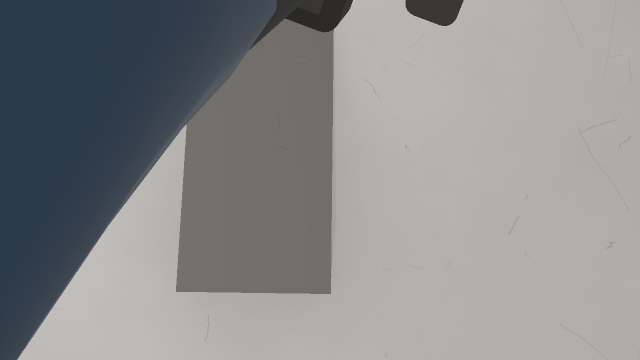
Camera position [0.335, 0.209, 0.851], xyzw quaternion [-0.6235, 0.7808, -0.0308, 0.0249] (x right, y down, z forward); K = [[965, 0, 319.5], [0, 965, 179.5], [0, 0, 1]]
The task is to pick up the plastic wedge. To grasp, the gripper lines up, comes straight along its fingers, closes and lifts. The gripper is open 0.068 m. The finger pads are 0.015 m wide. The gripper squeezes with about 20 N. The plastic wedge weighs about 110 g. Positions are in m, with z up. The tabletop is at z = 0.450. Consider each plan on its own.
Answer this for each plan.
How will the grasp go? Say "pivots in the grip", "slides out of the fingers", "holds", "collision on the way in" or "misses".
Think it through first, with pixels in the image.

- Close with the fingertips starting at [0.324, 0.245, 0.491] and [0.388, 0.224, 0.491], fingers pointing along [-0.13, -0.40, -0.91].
Open fingertips: [232, 308] and [249, 127]
Their height above the table: 0.041 m
Way in: clear.
Between the pads: nothing. They close 0.005 m short of it.
Answer: misses

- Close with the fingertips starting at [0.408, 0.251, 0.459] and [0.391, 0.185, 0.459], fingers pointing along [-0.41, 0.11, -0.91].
Open fingertips: [181, 105] and [347, 110]
Their height above the table: 0.009 m
Way in: clear.
The fingers overlap it by 0.006 m from their tips.
Width at the pads: 0.058 m
Once gripped, the pads press on it head-on.
Weight: about 110 g
Center of mass: [259, 186]
The pads can hold that.
Answer: holds
